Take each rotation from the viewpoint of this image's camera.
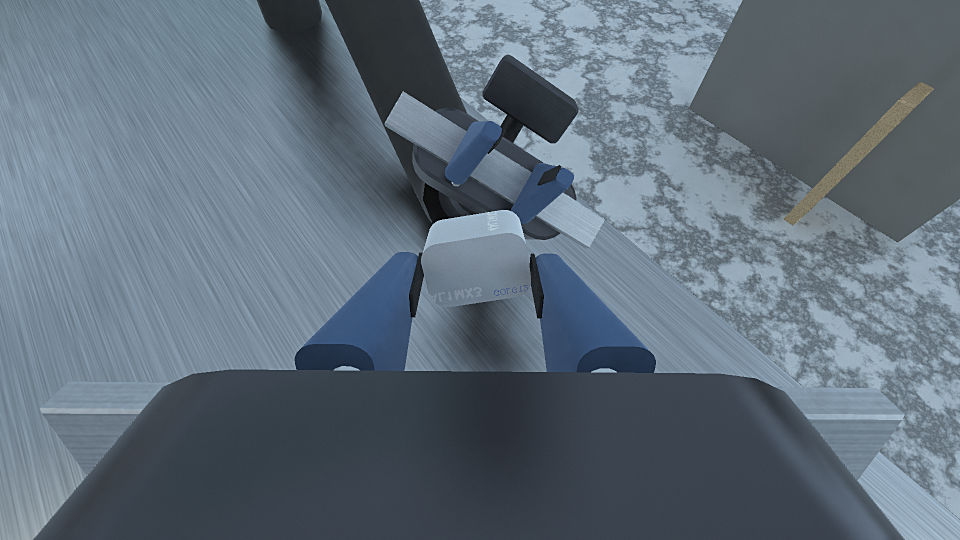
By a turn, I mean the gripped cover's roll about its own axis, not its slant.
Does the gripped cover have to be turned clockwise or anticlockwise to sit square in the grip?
Clockwise
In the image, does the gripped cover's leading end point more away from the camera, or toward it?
Away
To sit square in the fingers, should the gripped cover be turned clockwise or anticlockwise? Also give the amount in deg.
Clockwise, 10 deg
